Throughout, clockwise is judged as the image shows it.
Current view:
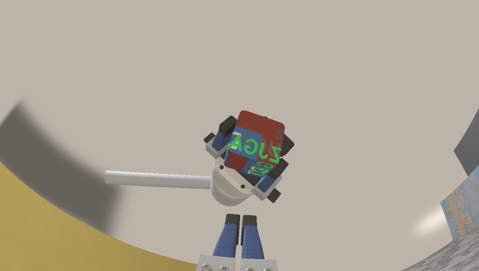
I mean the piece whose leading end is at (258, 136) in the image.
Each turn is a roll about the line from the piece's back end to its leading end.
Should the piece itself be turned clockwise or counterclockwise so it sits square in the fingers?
Clockwise
